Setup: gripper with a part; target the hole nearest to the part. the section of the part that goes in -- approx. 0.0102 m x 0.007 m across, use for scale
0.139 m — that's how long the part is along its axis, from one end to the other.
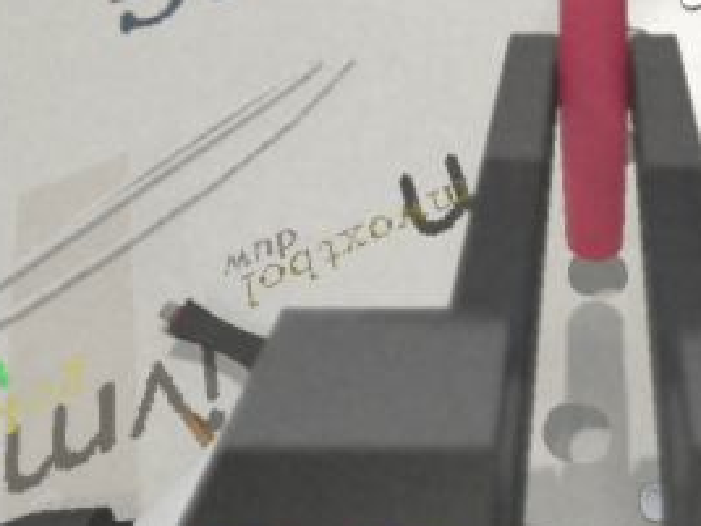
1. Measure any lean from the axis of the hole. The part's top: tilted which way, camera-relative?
Away from the camera.
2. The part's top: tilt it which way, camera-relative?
Toward the camera.
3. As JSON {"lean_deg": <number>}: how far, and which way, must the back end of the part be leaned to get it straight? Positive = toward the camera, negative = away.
{"lean_deg": 5}
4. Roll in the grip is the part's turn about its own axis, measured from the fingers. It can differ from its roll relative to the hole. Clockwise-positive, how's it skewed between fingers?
+5°
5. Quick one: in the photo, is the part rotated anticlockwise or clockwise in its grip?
It's rotated clockwise in its grip.
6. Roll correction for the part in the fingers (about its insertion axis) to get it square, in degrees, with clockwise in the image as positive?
-5°
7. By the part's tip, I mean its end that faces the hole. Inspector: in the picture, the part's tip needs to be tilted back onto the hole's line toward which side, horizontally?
Right
